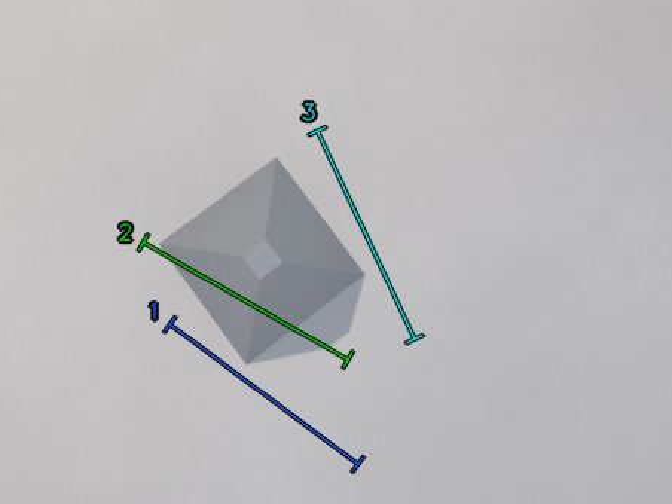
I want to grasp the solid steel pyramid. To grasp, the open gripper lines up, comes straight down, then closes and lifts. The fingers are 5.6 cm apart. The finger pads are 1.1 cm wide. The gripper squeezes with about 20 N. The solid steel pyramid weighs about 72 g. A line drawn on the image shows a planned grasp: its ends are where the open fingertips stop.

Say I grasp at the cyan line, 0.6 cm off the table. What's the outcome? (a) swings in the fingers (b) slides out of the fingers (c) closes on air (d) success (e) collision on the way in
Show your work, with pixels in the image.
Open fingertips: (317, 131) and (414, 339)
Way in: clear.
Between the pads: nothing. They close 0.4 cm short of it.
Answer: c
